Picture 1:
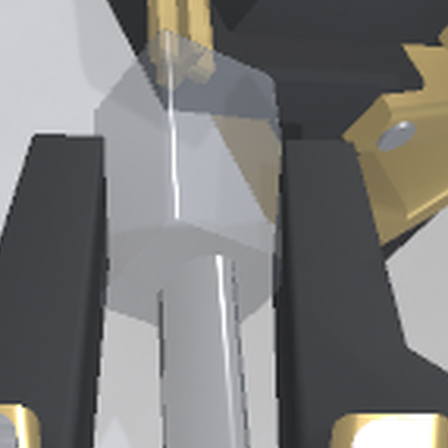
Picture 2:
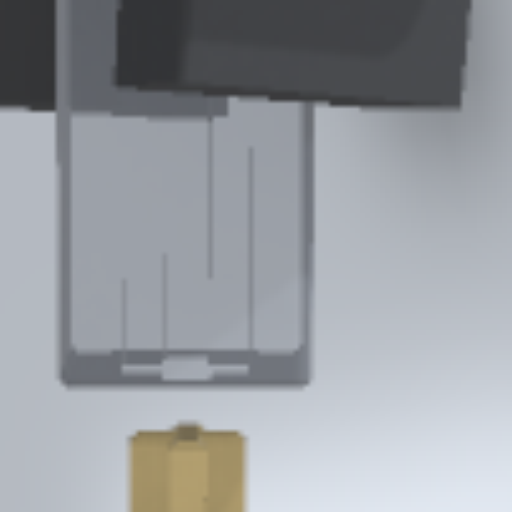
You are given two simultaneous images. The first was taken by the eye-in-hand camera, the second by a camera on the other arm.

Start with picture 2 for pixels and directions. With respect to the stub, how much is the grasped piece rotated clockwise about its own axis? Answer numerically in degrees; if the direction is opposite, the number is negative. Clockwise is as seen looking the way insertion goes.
0
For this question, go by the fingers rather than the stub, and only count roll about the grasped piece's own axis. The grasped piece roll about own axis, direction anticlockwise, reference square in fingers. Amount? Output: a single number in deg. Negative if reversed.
-32
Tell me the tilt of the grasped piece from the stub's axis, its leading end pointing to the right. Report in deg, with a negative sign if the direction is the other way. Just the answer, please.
0
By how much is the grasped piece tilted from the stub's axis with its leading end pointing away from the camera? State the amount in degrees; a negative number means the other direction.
0
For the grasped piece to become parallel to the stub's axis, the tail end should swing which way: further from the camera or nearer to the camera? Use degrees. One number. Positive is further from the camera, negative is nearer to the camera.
0
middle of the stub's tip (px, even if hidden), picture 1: (182, 70)
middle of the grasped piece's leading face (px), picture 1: (183, 94)
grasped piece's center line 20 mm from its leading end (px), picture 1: (195, 278)
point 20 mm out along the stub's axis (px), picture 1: (193, 246)
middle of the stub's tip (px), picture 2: (187, 431)
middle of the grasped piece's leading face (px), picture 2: (186, 368)
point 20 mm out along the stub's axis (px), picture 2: (187, 3)
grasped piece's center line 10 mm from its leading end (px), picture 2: (185, 155)
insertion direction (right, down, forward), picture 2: [0.00, 0.98, 0.22]
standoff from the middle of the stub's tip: 3 mm
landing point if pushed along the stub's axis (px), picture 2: (186, 431)
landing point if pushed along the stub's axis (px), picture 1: (181, 70)
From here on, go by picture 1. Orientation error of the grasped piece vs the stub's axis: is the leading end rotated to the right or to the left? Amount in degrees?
0°
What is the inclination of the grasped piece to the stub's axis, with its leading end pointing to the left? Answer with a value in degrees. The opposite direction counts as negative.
0
